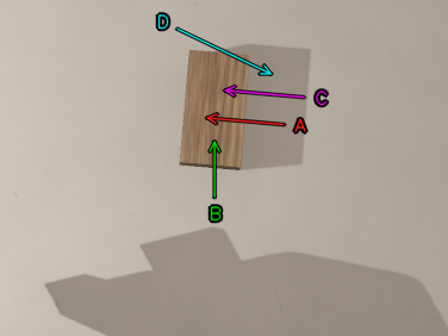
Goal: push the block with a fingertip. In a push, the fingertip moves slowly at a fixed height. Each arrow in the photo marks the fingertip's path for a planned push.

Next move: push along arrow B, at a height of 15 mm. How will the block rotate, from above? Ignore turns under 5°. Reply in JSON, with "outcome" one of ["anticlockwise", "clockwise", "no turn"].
{"outcome": "no turn"}
